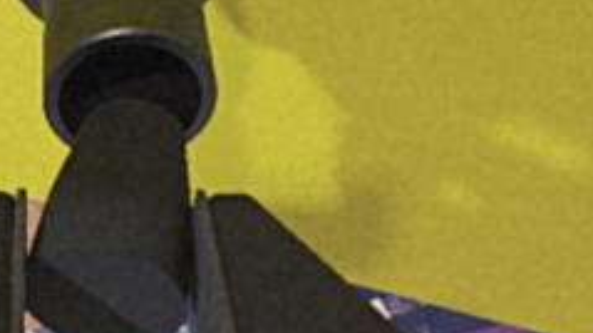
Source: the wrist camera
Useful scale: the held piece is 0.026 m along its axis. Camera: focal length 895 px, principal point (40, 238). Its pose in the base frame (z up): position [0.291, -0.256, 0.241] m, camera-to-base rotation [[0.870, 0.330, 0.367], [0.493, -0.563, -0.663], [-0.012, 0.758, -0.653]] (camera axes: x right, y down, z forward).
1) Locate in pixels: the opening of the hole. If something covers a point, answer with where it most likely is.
(129, 103)
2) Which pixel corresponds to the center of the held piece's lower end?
(133, 138)
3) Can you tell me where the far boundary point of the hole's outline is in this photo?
(133, 155)
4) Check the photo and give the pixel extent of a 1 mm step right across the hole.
7.8
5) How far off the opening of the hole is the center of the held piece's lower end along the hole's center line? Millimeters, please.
2.9 mm
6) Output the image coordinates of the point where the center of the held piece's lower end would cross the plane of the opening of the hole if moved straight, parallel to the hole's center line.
(132, 123)
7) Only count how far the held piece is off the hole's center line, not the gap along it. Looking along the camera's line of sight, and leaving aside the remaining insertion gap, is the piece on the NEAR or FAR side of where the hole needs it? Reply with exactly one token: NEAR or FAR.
FAR
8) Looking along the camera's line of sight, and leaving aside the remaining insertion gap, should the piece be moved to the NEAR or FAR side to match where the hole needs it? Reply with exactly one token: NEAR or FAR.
NEAR
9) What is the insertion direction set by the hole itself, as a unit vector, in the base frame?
[0.00, 0.00, -1.00]
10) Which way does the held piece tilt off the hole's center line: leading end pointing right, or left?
Right
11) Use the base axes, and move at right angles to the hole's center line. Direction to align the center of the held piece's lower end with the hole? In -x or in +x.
-x
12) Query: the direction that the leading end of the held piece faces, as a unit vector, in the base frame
[0.15, 0.11, -0.98]
